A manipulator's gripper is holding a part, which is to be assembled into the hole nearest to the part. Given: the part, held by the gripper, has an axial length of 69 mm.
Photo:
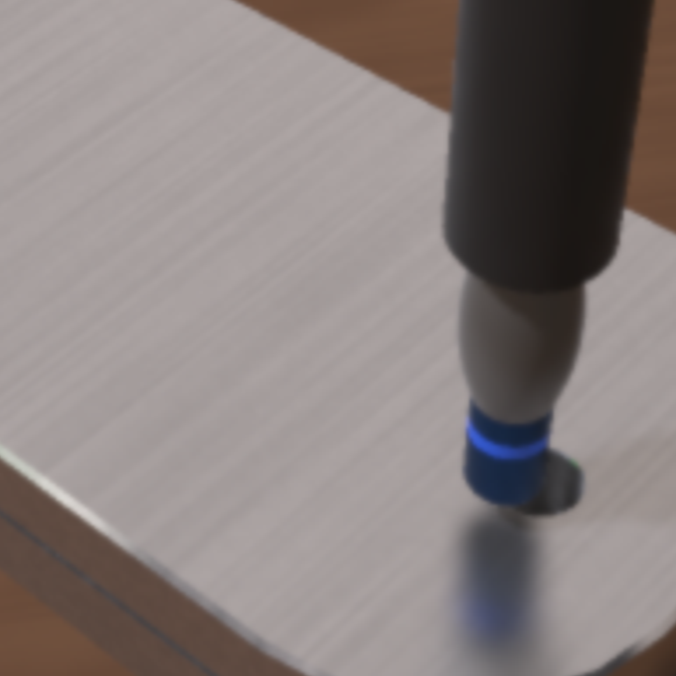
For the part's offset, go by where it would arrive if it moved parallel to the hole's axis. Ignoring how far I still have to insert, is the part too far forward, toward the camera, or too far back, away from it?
It's too far forward.
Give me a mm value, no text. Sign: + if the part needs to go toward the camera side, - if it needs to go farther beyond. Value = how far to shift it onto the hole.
-2
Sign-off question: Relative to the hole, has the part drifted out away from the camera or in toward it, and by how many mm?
In toward the camera, 2 mm
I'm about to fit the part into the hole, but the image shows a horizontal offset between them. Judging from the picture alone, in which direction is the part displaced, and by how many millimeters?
Left, 2 mm.
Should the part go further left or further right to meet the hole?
right
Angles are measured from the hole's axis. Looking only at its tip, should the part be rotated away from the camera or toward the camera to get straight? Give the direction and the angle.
Toward the camera, 1.8°
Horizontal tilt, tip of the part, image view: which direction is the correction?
Right
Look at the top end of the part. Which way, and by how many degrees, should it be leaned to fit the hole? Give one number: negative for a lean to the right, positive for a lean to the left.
+1.8°
